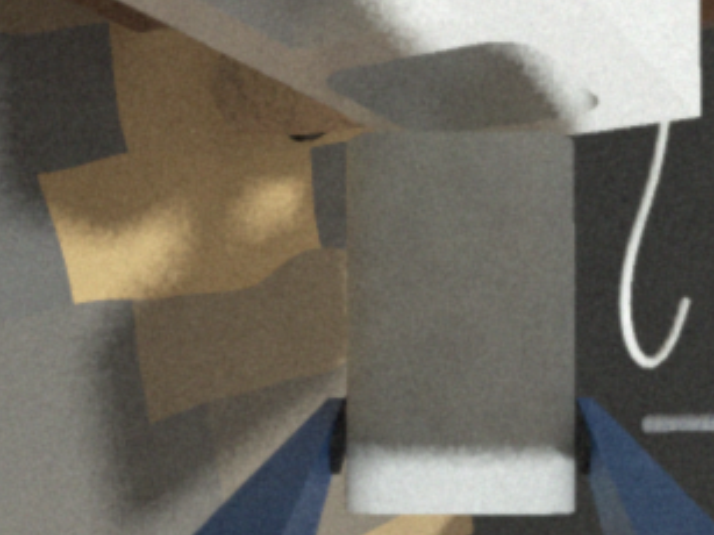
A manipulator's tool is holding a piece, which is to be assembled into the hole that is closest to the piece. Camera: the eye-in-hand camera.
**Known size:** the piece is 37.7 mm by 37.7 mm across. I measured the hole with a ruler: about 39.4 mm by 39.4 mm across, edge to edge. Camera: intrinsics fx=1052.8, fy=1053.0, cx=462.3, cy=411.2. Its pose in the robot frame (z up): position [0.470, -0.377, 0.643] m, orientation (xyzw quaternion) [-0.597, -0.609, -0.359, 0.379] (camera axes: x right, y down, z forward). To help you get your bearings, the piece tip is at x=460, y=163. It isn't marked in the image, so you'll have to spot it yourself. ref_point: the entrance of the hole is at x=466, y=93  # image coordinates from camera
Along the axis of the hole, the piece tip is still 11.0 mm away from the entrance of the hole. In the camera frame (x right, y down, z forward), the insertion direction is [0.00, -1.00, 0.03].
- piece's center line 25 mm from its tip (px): x=460, y=303
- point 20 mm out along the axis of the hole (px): x=466, y=208
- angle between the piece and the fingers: 70 degrees
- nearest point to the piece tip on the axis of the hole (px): x=466, y=156
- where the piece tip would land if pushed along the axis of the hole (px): x=460, y=102

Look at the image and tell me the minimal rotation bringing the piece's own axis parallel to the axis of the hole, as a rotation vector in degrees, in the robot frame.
[0, 0, 0]

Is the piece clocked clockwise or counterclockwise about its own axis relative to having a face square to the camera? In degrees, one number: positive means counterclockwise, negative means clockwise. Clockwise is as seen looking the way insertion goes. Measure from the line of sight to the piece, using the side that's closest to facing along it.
0

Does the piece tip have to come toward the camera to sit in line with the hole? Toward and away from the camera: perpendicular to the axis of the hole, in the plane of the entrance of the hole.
yes

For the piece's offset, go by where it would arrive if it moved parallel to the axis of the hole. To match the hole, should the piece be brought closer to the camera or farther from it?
Closer

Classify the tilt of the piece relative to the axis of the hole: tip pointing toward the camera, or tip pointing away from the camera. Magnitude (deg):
0 degrees

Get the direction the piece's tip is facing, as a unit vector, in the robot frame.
[-1.00, 0.00, 0.00]

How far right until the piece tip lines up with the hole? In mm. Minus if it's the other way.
1.0

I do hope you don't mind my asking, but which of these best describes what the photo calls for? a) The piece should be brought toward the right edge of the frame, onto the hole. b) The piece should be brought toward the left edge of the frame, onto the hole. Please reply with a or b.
a

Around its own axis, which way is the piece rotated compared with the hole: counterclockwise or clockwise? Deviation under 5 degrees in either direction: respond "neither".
clockwise

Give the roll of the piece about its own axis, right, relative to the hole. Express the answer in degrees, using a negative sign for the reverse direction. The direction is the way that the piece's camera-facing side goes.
27

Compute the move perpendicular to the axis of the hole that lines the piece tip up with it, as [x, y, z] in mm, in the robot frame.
[0.0, -3.4, 2.9]
